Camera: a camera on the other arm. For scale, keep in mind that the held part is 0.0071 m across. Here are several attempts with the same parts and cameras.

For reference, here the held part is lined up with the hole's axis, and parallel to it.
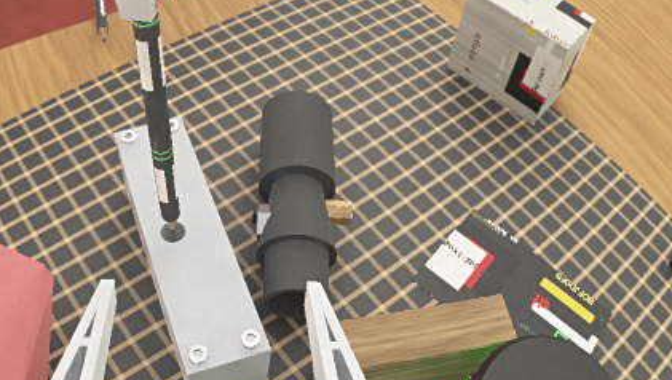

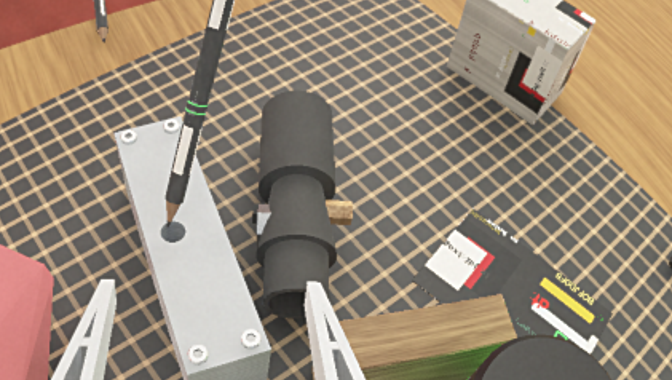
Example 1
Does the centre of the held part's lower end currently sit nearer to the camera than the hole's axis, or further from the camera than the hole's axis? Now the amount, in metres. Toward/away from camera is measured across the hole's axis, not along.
0.0007 m further
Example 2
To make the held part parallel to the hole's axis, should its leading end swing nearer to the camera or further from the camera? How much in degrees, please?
26° further
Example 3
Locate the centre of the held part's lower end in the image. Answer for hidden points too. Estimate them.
(167, 226)

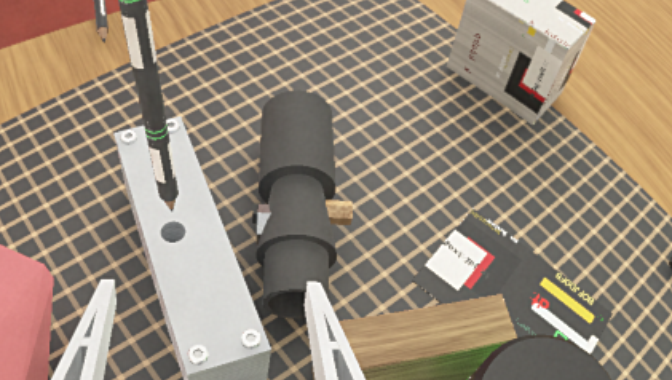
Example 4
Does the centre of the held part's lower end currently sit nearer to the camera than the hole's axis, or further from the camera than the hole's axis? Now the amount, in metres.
0.0018 m further
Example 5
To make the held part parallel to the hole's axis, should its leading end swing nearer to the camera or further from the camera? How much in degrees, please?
3° nearer
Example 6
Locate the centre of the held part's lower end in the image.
(172, 211)
